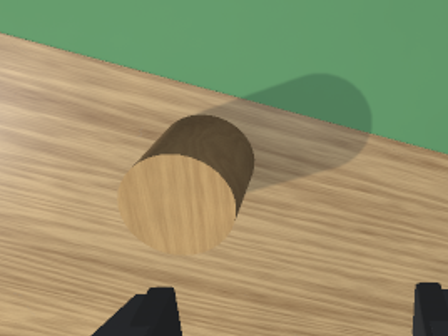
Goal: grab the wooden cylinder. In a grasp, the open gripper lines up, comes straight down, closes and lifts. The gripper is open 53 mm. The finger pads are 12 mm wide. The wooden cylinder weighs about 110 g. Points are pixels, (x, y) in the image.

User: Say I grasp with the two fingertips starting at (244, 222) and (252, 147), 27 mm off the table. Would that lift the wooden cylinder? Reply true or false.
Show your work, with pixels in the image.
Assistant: Way in: clear.
The fingers overlap it by 33 mm from their tips.
They meet a corner or a slope.
That's too steep for friction to hold.
Answer: false
